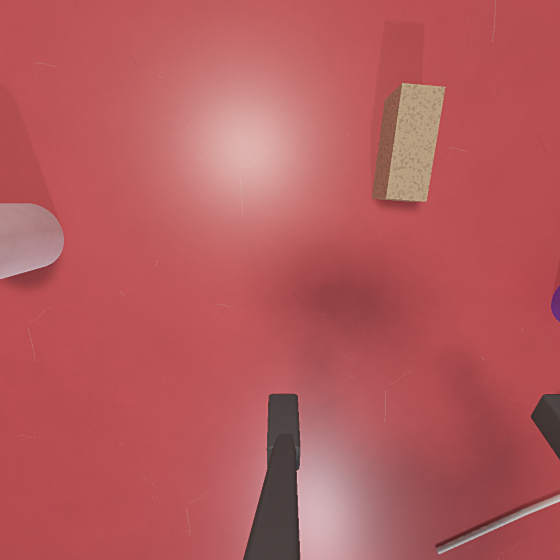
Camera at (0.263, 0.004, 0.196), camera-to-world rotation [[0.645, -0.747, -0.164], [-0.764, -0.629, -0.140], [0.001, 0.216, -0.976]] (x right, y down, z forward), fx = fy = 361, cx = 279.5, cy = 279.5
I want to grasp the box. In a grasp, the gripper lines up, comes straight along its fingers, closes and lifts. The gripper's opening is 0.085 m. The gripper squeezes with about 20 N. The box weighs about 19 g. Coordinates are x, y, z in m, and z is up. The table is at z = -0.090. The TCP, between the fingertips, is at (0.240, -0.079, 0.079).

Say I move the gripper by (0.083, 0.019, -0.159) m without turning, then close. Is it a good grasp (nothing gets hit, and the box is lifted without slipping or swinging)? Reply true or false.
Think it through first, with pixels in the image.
Open fingertips: (340, 194) and (454, 194)
Their height above the table: 0.011 m
Way in: clear.
The fingers overlap it by 0.028 m from their tips.
Width at the pads: 0.026 m
Once gripped, the pads press on it head-on.
Weight: about 19 g
Center of mass: (404, 148)
The pads can hold that.
Answer: true
